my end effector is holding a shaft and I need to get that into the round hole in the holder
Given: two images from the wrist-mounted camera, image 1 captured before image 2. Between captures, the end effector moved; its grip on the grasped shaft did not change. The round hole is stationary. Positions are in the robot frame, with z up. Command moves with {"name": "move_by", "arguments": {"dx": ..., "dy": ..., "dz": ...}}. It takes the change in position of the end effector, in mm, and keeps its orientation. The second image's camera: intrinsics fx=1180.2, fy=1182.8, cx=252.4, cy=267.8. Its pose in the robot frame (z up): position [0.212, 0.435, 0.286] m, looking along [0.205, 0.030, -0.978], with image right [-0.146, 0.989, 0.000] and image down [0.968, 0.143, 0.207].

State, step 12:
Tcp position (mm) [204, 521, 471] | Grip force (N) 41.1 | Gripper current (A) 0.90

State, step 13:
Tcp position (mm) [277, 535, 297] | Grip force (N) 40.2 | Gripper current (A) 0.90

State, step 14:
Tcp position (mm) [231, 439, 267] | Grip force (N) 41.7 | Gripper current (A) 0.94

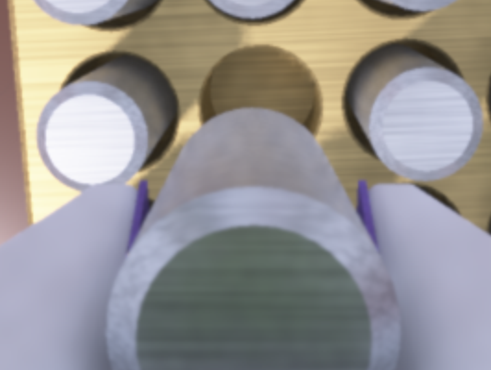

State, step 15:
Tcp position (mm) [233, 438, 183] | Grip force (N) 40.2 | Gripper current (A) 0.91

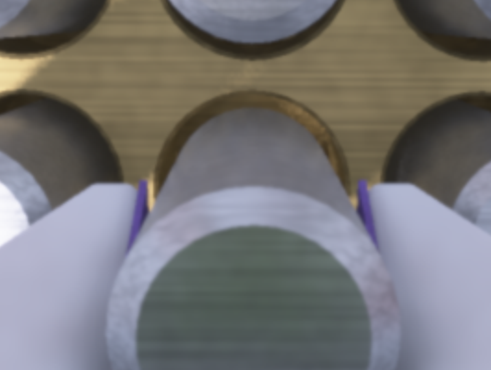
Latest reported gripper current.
0.91 A

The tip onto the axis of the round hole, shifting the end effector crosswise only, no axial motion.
{"name": "move_by", "arguments": {"dx": 1, "dy": 0, "dz": 0}}

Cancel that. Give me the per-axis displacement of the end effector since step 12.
[29, -83, -288]
